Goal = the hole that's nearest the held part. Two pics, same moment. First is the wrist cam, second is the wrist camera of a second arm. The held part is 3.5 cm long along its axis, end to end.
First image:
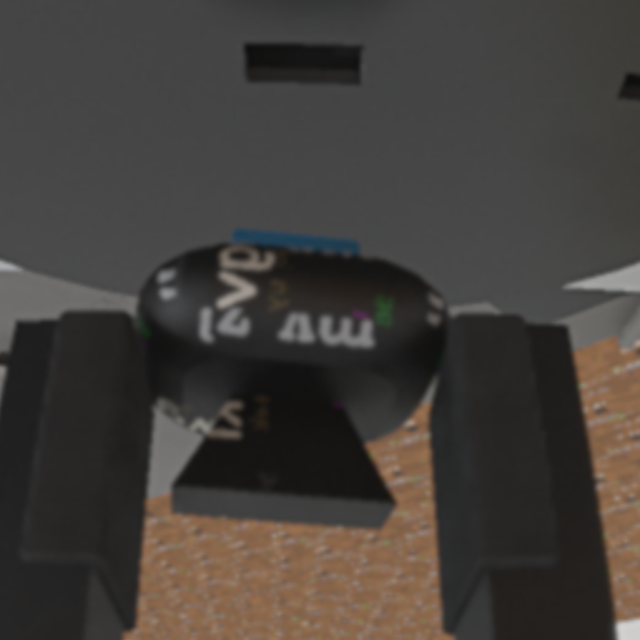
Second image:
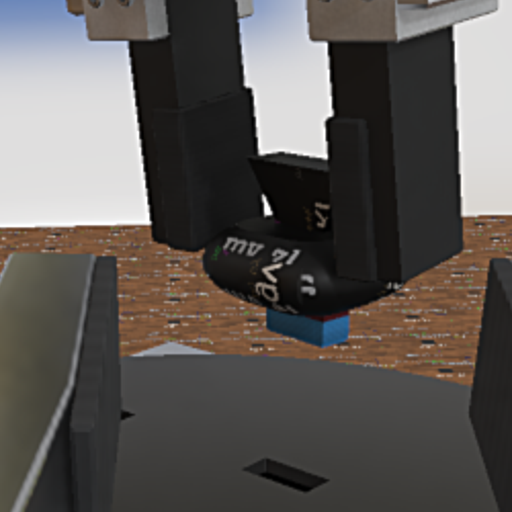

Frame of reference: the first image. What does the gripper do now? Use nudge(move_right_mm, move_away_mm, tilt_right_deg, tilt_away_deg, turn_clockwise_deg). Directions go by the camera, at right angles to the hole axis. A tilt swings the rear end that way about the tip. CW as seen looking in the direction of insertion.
nudge(0.4, -6.1, 0, 0, -6)

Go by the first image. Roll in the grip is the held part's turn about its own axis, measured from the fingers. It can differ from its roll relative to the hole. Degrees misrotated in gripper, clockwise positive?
+6°

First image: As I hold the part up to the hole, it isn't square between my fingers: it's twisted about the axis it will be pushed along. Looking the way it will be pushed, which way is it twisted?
Clockwise
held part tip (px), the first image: (293, 249)
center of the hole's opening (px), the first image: (303, 63)
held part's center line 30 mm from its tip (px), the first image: (282, 471)
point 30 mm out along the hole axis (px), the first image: (297, 234)
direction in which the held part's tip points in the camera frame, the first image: [0.05, -0.90, 0.43]
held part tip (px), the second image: (306, 335)
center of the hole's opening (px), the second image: (285, 474)
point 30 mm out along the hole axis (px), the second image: (284, 331)
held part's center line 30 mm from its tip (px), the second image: (308, 185)
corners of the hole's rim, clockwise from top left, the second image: (241, 469), (265, 457), (330, 480), (305, 493)
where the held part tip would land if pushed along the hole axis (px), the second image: (306, 465)
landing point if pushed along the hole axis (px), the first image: (299, 94)
